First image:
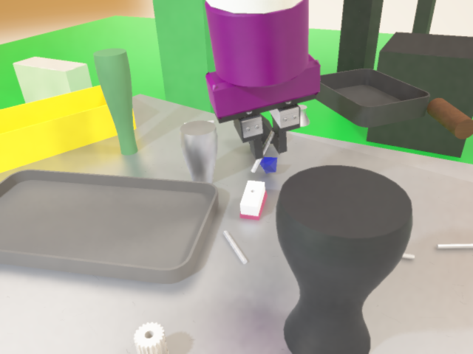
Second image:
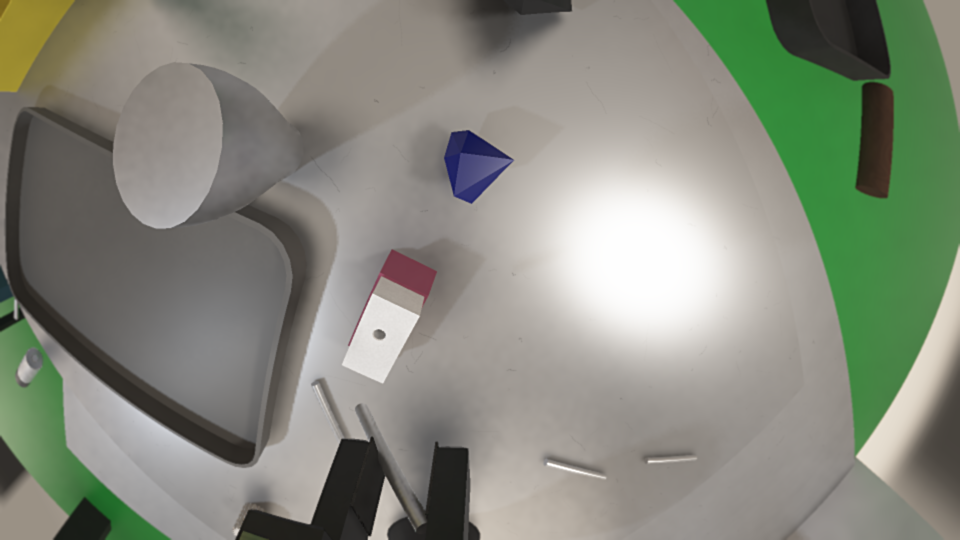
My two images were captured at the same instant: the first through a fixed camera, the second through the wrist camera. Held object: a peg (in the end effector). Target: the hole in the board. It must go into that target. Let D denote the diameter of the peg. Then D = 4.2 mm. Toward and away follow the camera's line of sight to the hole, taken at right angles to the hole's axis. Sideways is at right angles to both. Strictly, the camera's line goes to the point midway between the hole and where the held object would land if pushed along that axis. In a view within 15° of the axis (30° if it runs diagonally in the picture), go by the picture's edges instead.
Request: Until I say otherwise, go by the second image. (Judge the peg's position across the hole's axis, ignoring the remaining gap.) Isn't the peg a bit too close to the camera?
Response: No
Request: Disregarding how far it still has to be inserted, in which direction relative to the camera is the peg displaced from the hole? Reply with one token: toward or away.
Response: away
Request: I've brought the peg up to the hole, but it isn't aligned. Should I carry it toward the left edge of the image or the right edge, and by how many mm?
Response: The left edge, 2 mm
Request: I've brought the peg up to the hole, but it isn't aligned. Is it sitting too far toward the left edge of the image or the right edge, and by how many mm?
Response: The right edge, 2 mm
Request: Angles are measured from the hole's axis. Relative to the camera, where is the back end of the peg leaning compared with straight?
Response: Toward the camera
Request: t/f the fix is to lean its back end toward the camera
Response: false
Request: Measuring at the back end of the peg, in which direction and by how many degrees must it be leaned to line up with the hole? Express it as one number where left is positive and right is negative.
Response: +26°
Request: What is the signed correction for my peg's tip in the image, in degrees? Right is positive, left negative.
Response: 26°
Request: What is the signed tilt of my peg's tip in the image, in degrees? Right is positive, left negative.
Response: -26°
